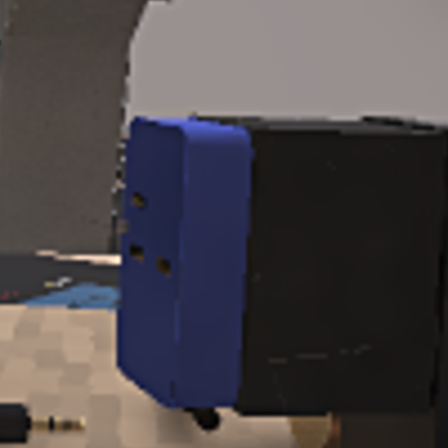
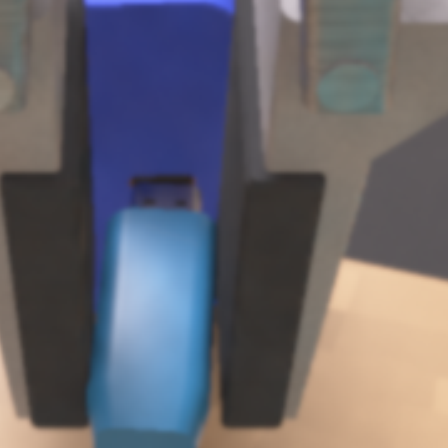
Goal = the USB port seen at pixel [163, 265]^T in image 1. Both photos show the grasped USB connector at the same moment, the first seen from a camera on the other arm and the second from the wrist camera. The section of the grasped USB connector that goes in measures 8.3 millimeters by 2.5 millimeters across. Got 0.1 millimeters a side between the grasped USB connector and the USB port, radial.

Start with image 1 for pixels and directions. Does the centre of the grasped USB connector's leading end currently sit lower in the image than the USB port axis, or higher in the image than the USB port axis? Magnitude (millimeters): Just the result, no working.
Higher, 7.7 mm

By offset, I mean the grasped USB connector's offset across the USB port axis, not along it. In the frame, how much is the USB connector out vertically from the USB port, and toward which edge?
7.7 mm, toward the top edge

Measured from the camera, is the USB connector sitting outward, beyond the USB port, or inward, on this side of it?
Inward

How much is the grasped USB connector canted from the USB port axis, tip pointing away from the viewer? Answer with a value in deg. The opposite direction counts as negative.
-3

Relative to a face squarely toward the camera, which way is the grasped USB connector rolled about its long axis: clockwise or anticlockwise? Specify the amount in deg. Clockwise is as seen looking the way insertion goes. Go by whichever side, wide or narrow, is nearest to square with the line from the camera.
Hard to tell from this view: somewhere between 14 degrees clockwise and 34 degrees anticlockwise. A closer look or another angle would help.

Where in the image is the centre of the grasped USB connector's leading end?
x=123, y=224

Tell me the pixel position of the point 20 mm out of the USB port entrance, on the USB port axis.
x=63, y=265

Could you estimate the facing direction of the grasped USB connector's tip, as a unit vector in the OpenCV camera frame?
[0.97, 0.15, 0.18]

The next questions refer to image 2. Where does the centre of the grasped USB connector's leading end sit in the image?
x=166, y=191

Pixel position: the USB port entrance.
x=162, y=182

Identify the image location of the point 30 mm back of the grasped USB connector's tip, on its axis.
x=149, y=387

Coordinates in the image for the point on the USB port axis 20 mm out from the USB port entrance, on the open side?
x=163, y=311

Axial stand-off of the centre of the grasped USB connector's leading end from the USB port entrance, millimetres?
8.6 mm

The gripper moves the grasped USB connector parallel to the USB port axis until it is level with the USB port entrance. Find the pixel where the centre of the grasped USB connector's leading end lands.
x=165, y=136

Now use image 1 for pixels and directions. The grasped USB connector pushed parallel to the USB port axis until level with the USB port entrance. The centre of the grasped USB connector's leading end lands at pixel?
x=166, y=225

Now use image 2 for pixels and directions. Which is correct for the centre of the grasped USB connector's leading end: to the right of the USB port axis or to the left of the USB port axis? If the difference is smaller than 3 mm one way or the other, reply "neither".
neither

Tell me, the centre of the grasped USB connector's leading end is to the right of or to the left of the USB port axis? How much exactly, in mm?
Right, 0.5 mm
